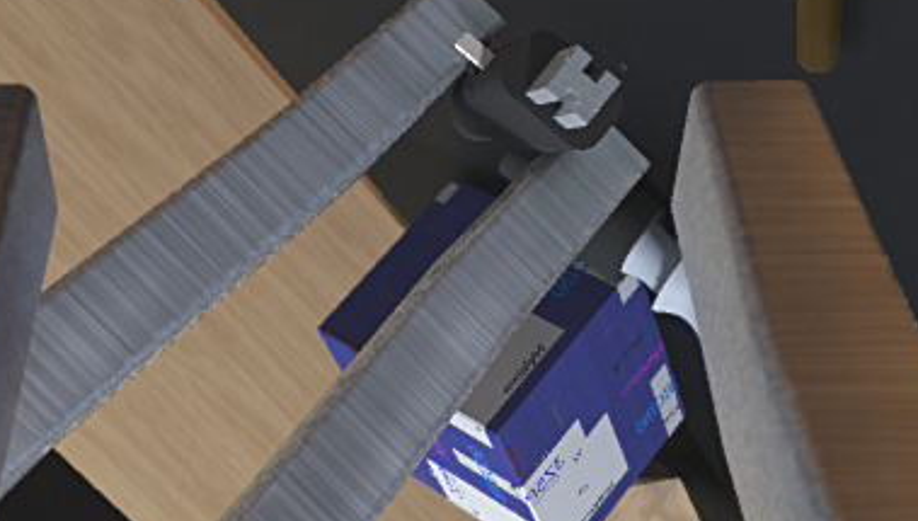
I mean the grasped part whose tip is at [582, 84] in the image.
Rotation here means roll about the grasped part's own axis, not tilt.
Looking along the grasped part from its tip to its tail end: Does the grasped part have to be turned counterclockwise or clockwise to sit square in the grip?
clockwise
